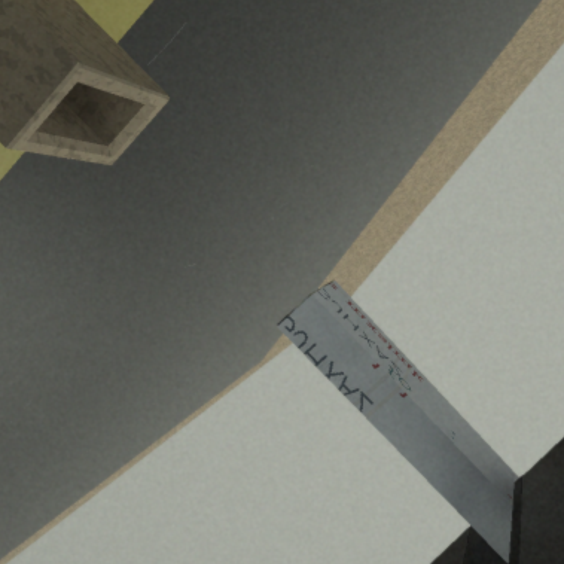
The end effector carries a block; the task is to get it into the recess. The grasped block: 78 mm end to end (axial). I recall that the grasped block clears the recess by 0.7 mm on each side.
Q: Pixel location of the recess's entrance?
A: [97, 122]
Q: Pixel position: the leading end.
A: [306, 300]
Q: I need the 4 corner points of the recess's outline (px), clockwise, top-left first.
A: [79, 86], [150, 109], [113, 151], [36, 136]
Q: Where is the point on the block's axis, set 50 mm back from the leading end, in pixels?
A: [502, 505]
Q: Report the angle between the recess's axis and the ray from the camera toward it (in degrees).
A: 65 deg
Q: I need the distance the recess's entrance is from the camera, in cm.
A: 13.7 cm
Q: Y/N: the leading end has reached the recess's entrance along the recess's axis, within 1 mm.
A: No
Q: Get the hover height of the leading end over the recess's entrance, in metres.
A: 0.0380 m
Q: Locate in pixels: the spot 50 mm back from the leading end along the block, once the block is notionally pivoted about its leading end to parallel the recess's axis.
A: [511, 505]
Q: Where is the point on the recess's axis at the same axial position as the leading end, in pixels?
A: [285, 308]
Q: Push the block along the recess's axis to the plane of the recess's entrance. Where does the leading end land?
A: [134, 129]
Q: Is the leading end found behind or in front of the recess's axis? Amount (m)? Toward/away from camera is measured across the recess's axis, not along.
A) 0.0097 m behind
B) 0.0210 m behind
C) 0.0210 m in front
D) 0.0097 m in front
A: A
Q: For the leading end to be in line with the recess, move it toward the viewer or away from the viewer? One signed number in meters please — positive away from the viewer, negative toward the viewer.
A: -0.0097
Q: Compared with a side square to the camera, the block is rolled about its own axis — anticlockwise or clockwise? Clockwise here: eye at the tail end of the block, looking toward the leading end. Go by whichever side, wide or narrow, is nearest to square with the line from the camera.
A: Anticlockwise
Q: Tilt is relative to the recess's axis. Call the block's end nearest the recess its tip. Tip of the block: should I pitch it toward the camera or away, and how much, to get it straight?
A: Away, 5°
